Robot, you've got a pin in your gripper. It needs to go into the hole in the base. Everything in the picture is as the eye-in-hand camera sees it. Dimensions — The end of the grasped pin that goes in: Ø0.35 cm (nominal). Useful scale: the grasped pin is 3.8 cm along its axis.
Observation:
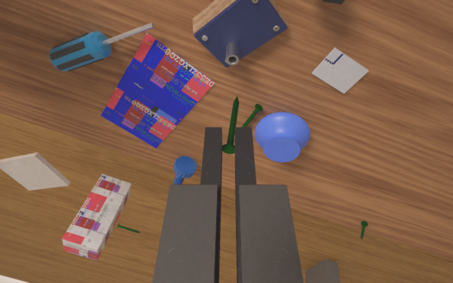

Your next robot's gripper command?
Swing the pin's back end 7 degrees right, pivoting on its tip. Move the pin 2.6 mm left and 6.5 mm to the far side. Then slide it straight in.
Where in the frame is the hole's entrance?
(232, 60)
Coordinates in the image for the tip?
(237, 96)
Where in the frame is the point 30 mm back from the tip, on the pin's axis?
(231, 137)
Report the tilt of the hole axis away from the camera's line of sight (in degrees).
39 degrees
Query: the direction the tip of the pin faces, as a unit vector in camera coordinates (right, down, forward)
[0.13, -0.81, 0.58]
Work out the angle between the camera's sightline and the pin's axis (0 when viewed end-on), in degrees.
46 degrees
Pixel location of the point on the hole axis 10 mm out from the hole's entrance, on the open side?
(232, 70)
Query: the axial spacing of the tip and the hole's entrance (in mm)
40.6 mm
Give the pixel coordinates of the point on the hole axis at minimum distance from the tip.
(232, 104)
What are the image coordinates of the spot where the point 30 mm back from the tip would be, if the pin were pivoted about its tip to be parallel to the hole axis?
(238, 138)
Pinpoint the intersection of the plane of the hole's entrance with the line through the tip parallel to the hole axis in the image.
(236, 52)
